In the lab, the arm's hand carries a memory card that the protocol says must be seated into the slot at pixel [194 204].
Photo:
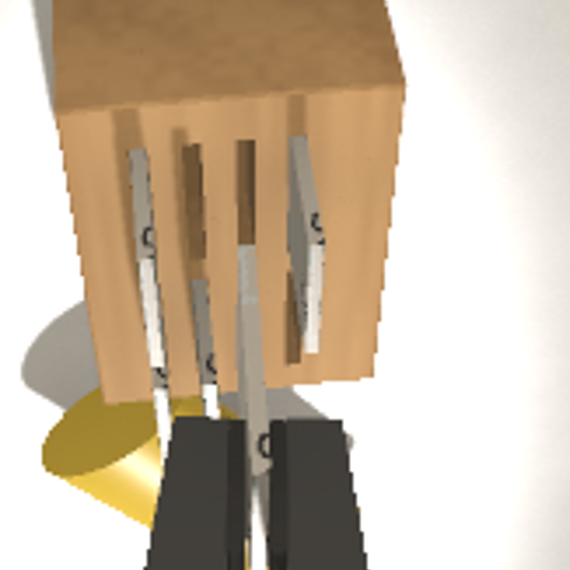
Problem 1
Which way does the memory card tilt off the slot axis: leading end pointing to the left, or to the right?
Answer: right
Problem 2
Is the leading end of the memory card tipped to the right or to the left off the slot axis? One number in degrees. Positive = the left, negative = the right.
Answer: -2.8
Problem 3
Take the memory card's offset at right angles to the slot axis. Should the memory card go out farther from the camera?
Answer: Yes
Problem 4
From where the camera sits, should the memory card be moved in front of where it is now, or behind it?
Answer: behind
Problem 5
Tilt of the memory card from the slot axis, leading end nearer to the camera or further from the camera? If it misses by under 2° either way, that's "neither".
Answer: neither
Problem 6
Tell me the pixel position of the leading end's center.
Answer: [245, 304]
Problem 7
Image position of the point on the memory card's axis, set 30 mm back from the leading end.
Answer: [258, 511]
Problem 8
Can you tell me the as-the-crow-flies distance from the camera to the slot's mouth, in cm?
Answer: 19.9 cm
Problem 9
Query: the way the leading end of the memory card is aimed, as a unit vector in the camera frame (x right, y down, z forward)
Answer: [-0.08, -0.89, 0.44]
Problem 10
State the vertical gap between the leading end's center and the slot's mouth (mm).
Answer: 24.4 mm
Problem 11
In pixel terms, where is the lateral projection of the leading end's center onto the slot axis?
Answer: [209, 341]
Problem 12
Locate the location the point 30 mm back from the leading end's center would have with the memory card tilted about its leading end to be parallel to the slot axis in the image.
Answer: [271, 508]
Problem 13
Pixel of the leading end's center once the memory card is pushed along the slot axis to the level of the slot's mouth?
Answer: [227, 166]
